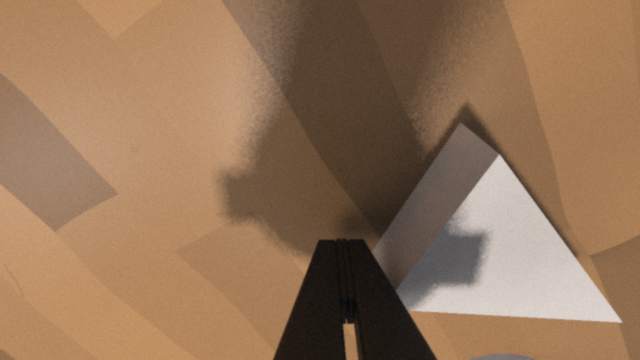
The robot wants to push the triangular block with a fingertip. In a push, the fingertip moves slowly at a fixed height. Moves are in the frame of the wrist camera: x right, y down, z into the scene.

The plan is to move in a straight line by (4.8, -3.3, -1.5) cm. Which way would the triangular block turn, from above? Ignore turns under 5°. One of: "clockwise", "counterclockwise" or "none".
clockwise

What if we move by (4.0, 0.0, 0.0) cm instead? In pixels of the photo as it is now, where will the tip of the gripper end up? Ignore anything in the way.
(440, 249)
